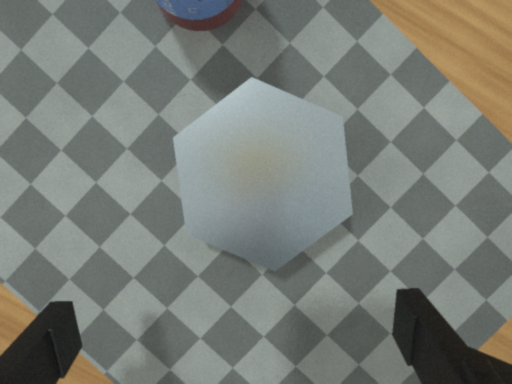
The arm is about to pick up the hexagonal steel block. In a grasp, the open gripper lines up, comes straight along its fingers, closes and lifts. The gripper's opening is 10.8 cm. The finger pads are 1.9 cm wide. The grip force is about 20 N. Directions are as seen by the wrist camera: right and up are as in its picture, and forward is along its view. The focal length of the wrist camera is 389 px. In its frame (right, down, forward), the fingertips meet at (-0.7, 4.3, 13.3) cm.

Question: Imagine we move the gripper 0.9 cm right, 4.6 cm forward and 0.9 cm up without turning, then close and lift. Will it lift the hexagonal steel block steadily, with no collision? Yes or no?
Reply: No
